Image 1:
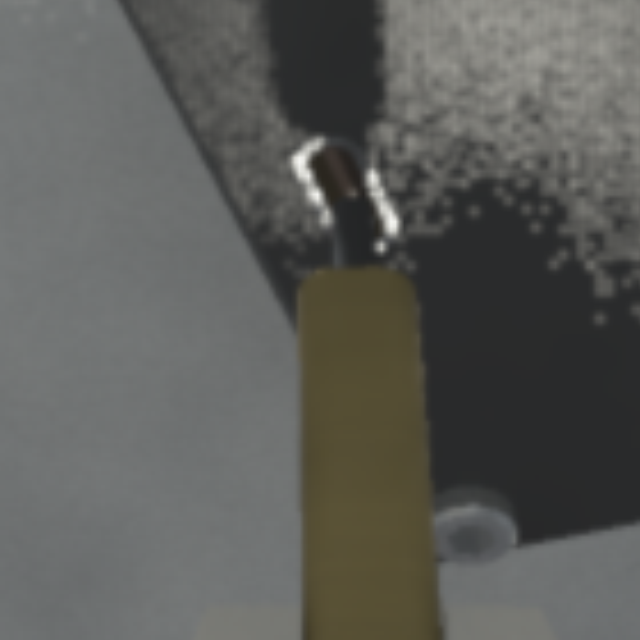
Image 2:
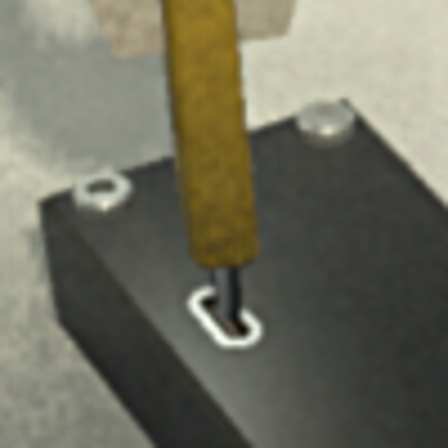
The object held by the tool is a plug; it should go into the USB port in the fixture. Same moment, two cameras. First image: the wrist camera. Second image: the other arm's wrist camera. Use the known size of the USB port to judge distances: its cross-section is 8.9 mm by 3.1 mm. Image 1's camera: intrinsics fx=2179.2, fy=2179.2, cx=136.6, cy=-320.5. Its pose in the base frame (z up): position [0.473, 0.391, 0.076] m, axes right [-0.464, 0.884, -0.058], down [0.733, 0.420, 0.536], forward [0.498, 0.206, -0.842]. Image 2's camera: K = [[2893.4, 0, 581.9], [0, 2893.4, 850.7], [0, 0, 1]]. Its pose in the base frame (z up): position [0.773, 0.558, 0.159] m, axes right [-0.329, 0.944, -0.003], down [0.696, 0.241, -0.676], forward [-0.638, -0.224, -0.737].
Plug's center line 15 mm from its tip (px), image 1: [363, 439]
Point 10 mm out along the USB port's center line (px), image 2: [215, 235]
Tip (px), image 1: [353, 243]

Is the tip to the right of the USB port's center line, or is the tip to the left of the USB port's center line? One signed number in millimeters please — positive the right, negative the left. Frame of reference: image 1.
0.3
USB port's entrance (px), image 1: [346, 195]
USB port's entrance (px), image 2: [225, 317]
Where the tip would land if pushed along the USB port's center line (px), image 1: [352, 207]

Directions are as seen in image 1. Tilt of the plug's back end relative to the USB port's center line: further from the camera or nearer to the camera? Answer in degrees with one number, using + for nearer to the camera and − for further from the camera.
2

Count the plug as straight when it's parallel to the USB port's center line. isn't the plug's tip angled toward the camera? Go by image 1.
no

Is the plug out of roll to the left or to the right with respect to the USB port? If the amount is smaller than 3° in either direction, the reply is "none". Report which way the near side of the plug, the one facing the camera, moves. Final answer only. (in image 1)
Right
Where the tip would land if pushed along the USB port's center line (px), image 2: [230, 322]
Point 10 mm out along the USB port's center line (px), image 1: [350, 320]
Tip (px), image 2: [227, 299]
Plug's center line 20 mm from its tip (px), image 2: [208, 124]
